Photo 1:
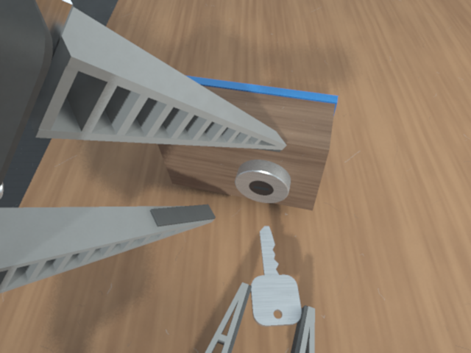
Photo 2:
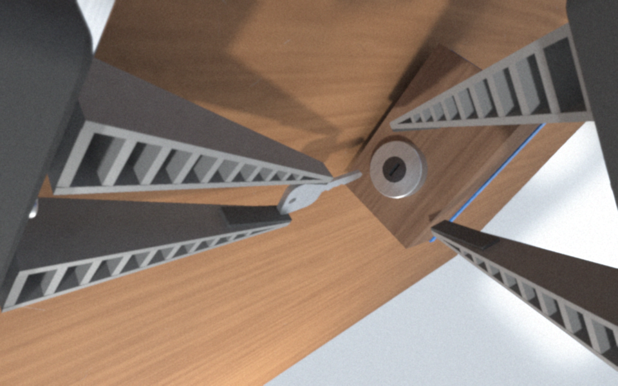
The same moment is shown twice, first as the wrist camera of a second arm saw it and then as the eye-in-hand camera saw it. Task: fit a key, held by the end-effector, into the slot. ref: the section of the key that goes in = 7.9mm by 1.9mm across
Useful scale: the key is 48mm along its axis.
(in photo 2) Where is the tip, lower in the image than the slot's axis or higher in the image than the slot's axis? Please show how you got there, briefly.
Tip at (360, 174), slot at (394, 169)
Gap along the axis ≈ 20.1 mm
Pushed straight in, it lands at (380, 174)
Its miss has a component of 4.5 px toward the bottom of the picture
Scale that way ≈ 1.86 px/mm
Offset = 4.5 / 1.86 = 2.4 mm
Answer: Lower
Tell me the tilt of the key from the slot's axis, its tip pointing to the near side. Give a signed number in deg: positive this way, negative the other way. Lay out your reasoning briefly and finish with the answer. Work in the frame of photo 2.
Tip at (360, 174)
30 mm back along its center line: (314, 190)
If it were straight, that would be at (323, 174)
The difference has a component of 10.8 px to the far side
At about 1.74 px/mm, that's 10.8 / 1.74 = 6.2 mm
Its rear end leans asin(6.2 / 30) = 12° that way, so its tip points to the near side
Answer: +12
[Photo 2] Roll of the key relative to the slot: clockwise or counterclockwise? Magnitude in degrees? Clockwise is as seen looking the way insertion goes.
8° clockwise
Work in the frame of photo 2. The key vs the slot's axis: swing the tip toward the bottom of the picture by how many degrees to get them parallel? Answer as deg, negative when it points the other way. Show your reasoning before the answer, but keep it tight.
Tip at (360, 174)
30 mm back along its center line: (314, 190)
If it were straight, that would be at (323, 174)
The difference has a component of 15.5 px toward the bottom of the picture
At about 2.23 px/mm, that's 15.5 / 2.23 = 7.0 mm
Its rear end leans asin(7.0 / 30) = 13° that way, so its tip points toward the top of the picture
Answer: +13
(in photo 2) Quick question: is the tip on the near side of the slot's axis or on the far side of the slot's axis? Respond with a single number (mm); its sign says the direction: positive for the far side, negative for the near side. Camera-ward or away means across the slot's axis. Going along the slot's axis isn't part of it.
+8.3
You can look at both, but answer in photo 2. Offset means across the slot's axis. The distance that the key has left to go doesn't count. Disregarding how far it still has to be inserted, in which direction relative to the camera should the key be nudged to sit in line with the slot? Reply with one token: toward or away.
toward
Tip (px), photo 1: (266, 226)
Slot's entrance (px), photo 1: (261, 188)
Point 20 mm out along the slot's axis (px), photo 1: (252, 219)
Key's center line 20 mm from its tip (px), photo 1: (271, 263)
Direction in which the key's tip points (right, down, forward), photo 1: [-0.07, -0.81, 0.58]
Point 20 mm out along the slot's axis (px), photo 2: (374, 169)
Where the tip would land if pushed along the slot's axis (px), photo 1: (273, 195)
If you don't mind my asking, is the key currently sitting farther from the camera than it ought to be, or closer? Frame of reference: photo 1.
farther
